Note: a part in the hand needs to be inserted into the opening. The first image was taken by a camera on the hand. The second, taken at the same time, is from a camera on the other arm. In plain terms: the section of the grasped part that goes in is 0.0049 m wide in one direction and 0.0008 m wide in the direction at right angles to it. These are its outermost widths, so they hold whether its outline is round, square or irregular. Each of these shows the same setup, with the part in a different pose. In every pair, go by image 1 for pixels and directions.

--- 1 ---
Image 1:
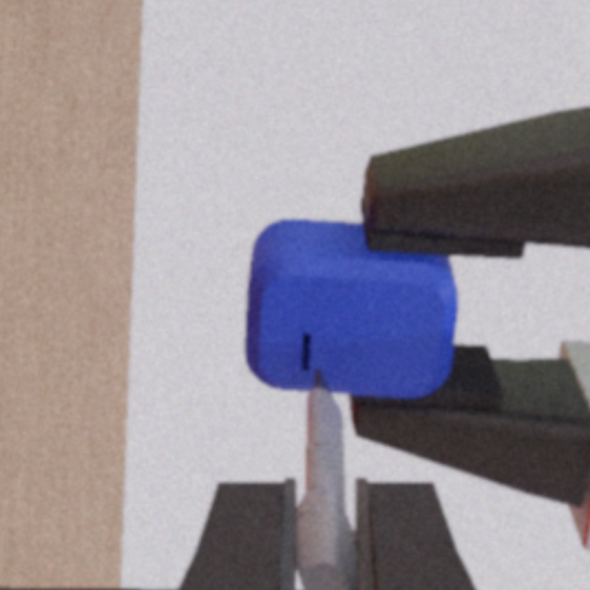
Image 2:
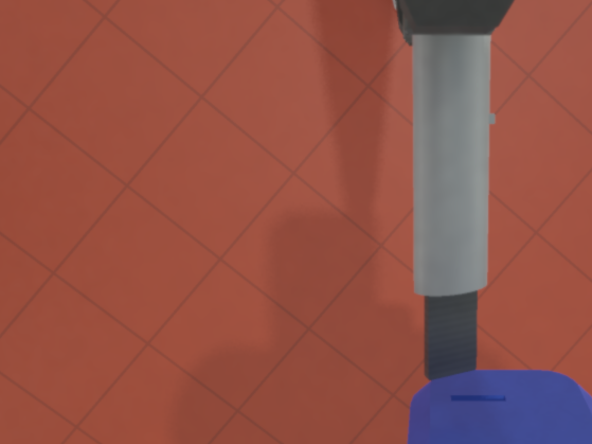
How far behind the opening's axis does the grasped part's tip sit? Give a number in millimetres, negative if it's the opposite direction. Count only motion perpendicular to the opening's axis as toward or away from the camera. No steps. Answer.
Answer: 3
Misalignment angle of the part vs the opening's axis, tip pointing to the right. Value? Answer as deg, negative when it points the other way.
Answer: 0
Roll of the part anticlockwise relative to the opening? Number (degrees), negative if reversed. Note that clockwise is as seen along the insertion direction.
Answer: 27
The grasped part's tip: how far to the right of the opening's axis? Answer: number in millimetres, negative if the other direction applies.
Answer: 2
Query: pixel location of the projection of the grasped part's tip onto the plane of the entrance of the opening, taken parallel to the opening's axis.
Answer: [324, 372]
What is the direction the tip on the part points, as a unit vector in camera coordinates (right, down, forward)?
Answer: [0.00, -0.52, 0.85]

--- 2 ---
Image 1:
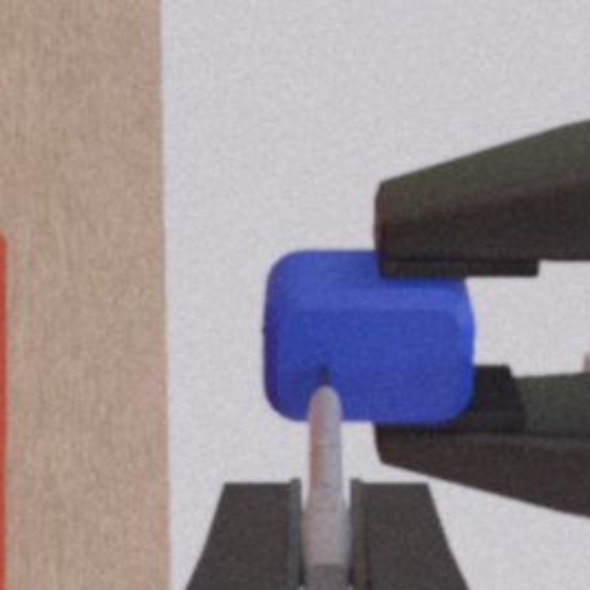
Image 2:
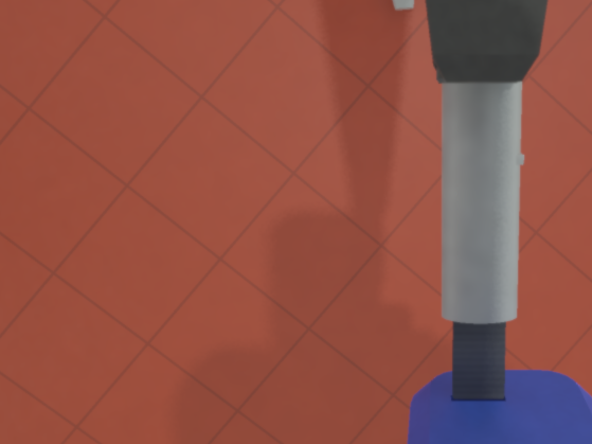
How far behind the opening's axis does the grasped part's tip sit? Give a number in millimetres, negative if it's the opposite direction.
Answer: 0
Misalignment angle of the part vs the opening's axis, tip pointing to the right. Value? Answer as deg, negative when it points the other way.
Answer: 0
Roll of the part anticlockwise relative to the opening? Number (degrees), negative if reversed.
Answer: 0
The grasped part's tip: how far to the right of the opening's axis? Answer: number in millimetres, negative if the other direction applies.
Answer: 0
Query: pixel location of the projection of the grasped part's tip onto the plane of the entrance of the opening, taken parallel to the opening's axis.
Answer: [324, 384]
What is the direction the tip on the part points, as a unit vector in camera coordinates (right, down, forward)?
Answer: [0.00, -0.52, 0.85]

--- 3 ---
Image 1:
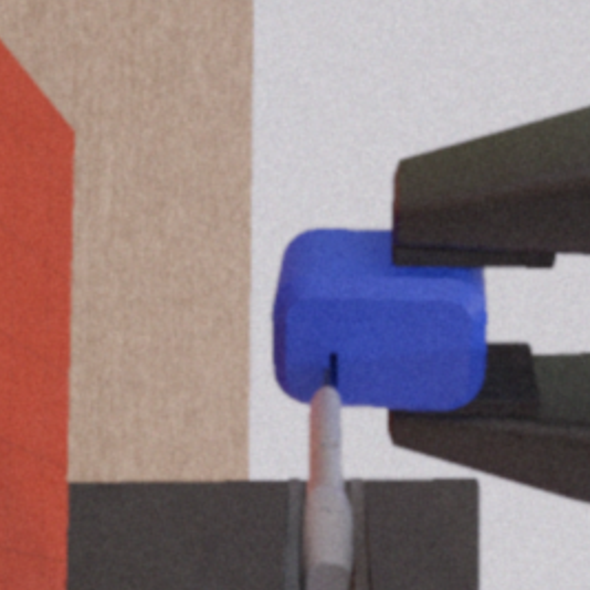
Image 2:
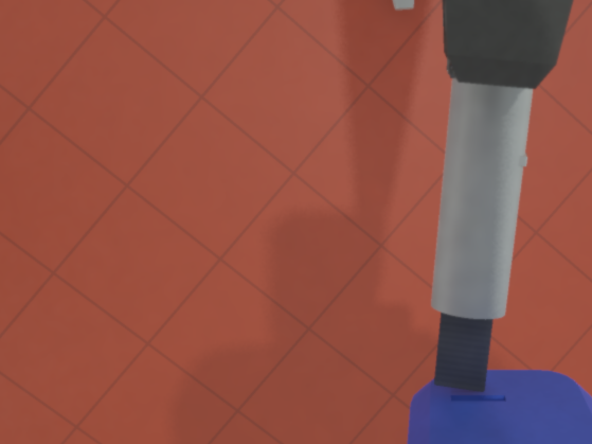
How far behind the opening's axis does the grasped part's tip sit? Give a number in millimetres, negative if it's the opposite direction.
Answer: 2
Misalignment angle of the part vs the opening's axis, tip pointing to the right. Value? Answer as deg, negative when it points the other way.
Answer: -3
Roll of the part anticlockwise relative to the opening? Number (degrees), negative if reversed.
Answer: -6
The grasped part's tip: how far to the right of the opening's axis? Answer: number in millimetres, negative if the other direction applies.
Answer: -1
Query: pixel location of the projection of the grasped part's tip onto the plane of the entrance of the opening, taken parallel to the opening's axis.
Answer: [324, 382]
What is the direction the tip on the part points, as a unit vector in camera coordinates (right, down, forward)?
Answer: [0.00, -0.52, 0.85]
